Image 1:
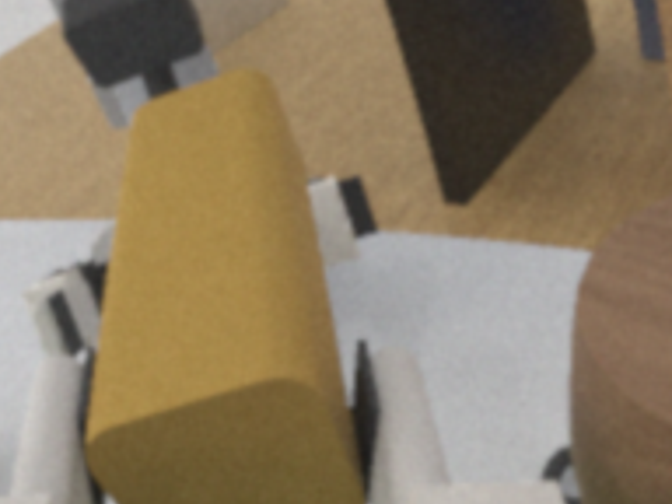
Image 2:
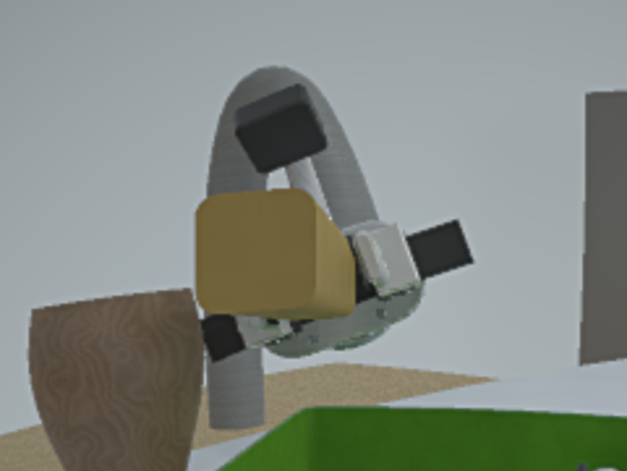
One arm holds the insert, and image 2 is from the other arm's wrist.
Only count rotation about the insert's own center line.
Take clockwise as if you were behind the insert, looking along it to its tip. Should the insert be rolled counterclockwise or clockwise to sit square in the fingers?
clockwise

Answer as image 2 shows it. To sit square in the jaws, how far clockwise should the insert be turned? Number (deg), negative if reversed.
-20

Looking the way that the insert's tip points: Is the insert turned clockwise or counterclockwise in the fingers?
counterclockwise

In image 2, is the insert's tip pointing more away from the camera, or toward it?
toward
